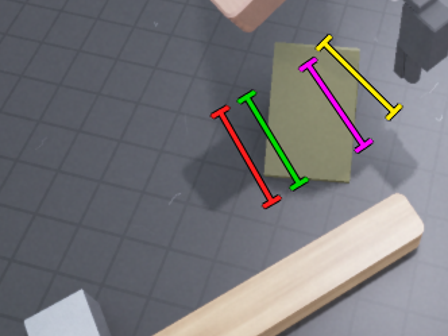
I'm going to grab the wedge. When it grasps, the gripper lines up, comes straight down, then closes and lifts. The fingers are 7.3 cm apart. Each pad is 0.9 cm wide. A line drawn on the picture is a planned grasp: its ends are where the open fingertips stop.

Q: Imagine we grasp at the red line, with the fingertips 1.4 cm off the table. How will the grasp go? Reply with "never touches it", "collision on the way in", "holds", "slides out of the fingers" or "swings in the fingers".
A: never touches it
